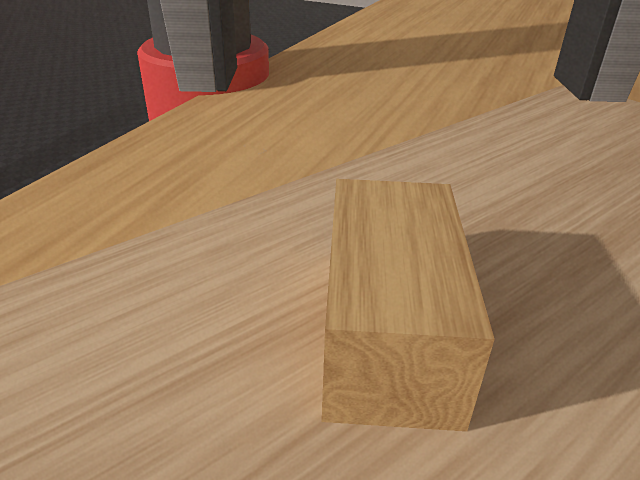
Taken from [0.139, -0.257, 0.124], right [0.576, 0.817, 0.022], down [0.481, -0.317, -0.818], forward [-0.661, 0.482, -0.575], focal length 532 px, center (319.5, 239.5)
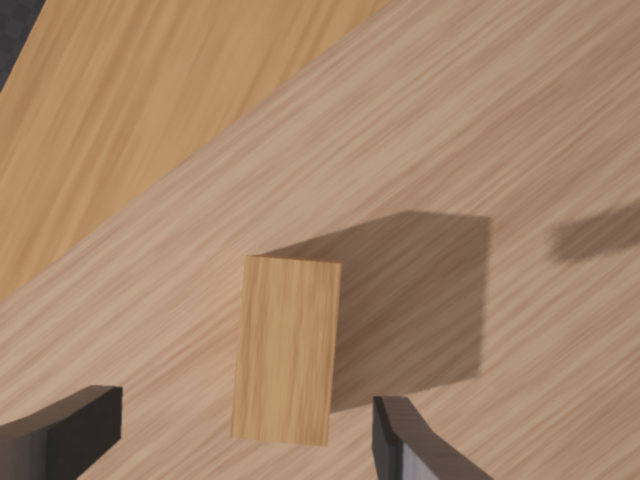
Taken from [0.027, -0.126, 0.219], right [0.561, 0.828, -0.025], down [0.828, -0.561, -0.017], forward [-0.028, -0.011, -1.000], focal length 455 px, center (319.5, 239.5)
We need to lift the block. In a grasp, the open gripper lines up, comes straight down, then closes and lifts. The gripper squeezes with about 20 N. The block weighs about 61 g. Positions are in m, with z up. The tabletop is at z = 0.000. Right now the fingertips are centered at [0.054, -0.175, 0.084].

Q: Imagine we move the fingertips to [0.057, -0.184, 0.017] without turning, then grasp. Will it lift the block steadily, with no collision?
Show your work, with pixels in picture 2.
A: Open fingertips: [179, 374] and [345, 380]
Their height above the table: 0.017 m
Way in: clear.
The fingers overlap it by 0.018 m from their tips.
Width at the pads: 0.040 m
Once gripped, the pads press on it about 5° from head-on.
Weight: about 61 g
Center of mass: [289, 341], 0.016 m horizontally from the middle of where it's gripped
The pads can hold that.
Answer: Yes
